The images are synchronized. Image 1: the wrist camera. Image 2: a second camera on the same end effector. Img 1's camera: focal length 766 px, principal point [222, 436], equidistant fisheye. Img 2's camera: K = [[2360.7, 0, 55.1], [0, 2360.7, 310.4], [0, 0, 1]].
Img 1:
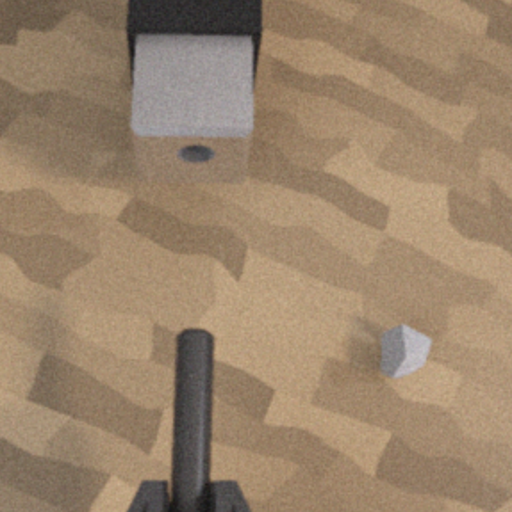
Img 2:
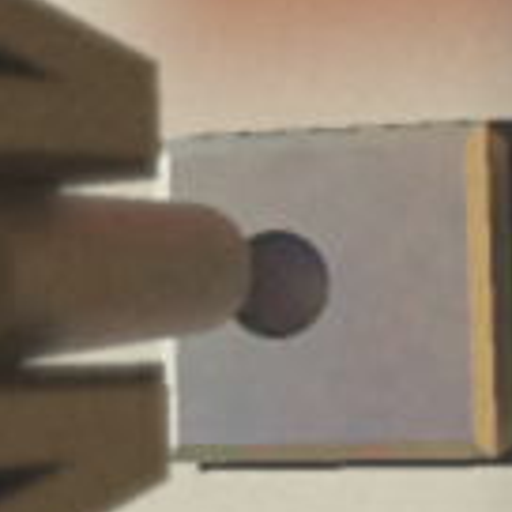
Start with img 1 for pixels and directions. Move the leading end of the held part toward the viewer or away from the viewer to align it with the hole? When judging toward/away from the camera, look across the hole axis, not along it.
Toward
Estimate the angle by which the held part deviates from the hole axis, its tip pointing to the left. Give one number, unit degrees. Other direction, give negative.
-1
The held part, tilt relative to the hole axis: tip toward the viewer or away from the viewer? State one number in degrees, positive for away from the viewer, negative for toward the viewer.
1
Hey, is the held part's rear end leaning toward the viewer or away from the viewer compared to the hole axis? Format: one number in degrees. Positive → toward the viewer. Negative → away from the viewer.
1
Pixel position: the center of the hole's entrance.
[196, 154]
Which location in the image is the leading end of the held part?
[195, 331]
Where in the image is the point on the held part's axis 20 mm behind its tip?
[192, 427]
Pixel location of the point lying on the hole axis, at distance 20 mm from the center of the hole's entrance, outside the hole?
[194, 236]
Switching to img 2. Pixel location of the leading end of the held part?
[191, 268]
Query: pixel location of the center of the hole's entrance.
[275, 284]
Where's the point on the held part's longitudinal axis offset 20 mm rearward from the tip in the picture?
[107, 271]
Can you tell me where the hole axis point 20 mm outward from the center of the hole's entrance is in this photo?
[227, 281]
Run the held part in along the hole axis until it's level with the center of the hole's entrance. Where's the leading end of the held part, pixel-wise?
[297, 278]
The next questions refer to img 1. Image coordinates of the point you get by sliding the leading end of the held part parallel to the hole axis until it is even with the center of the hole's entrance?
[197, 157]
